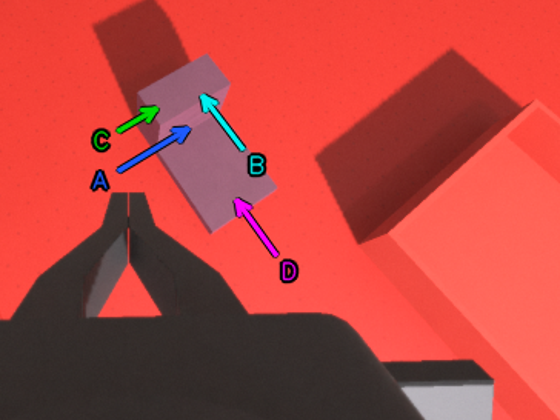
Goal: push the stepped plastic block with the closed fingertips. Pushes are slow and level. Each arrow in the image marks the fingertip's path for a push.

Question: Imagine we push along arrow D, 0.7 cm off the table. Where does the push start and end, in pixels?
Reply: From [275, 254] to [237, 201]

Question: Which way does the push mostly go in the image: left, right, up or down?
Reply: up

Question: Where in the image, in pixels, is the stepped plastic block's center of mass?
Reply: [192, 128]

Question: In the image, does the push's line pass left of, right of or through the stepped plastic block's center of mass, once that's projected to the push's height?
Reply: Through it

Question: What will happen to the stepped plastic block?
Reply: It slides along with almost no turn.
